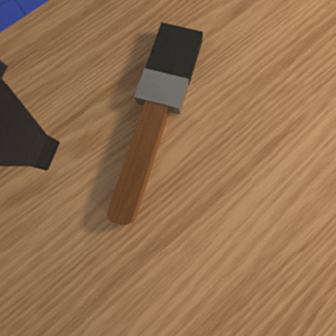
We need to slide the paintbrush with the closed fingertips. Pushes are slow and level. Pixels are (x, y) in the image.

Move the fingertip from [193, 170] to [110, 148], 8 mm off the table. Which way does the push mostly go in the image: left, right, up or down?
left

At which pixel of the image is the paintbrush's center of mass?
[158, 105]

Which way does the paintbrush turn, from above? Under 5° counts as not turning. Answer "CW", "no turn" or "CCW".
CW
